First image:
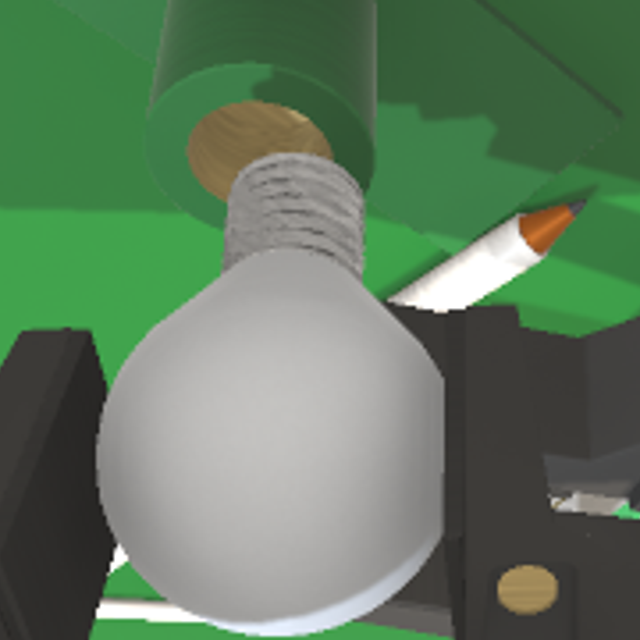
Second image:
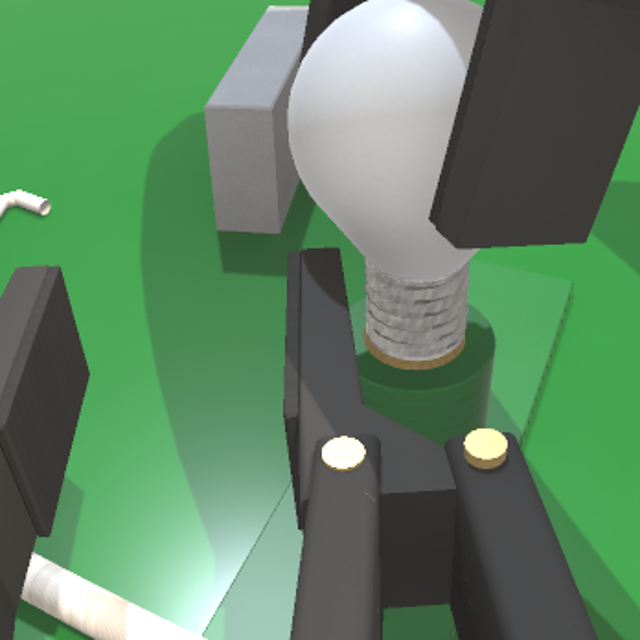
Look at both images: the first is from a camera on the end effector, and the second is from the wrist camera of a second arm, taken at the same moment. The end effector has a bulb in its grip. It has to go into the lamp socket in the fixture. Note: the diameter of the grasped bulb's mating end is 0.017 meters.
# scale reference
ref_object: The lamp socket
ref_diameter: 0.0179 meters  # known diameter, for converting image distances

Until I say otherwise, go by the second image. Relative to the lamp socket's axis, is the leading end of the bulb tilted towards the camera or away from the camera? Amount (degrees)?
1° away
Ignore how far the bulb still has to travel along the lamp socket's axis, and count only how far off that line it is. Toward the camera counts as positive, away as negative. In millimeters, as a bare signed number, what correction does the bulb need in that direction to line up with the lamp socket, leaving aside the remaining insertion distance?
-5
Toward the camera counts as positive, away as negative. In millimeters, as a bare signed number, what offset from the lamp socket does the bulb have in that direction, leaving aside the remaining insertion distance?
5
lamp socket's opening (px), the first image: (260,158)
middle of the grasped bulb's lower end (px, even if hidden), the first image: (297,199)
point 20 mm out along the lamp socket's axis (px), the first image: (250,273)
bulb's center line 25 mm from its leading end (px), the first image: (288,354)
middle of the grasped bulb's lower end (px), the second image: (416,330)
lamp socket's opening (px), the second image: (414,335)
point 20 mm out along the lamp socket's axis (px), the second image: (418,240)
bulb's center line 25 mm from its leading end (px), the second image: (418,203)
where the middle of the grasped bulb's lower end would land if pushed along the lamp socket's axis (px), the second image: (415,354)
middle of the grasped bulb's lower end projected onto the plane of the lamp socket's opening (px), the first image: (299,170)
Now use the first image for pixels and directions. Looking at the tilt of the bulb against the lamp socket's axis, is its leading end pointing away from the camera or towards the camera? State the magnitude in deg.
1° towards
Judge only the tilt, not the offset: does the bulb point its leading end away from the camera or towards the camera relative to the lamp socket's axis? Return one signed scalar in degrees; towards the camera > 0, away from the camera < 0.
+1
